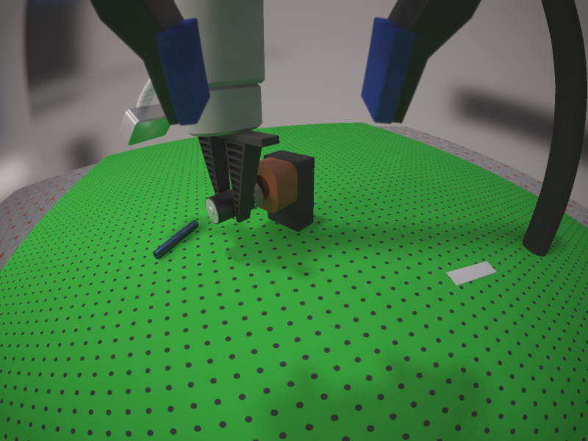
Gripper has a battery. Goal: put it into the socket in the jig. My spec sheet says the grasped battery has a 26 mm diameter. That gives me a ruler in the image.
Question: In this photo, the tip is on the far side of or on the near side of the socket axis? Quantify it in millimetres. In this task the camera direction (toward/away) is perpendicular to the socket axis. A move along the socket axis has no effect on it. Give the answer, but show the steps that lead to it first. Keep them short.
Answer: Tip at [255, 194], socket at [260, 187]
Gap along the axis ≈ 7.2 mm
Pushed straight in, it lands at [261, 191]
Its miss has a component of 0.8 px to the far side
Scale that way ≈ 0.59 px/mm
Offset = 0.8 / 0.59 = 1.4 mm
So: far side, 1.4 mm
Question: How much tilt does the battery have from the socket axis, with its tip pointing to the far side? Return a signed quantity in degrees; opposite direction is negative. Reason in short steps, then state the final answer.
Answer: If it were straight, the battery would be seen about 55° from end-on
It's seen about 59° from end-on
Its tail end leans 59 - 55 = 4° to the far side, so its tip points to the near side
So: -4
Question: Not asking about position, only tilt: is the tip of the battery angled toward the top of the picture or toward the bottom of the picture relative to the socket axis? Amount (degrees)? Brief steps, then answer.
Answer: Tip at [255, 194]
50 mm back along its center line: [211, 211]
If it were straight, that would be at [214, 213]
The difference has a component of 2.8 px toward the top of the picture
At about 1.12 px/mm, that's 2.8 / 1.12 = 2.5 mm
Its tail end leans asin(2.5 / 50) = 3° that way, so its tip points toward the bottom of the picture
So: down, 3°
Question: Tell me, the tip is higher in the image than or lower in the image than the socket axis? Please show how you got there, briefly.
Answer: Tip at [255, 194], socket at [260, 187]
Gap along the axis ≈ 7.2 mm
Pushed straight in, it lands at [261, 191]
Its miss has a component of 3.9 px toward the bottom of the picture
Scale that way ≈ 0.99 px/mm
Offset = 3.9 / 0.99 = 3.9 mm
So: lower
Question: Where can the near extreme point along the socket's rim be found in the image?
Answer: [268, 184]
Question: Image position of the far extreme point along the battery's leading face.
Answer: [249, 196]
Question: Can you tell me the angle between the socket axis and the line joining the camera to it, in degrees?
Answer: 53°
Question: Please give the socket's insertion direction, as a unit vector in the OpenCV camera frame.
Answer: [0.65, -0.39, 0.65]
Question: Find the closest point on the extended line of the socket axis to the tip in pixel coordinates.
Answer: [254, 190]
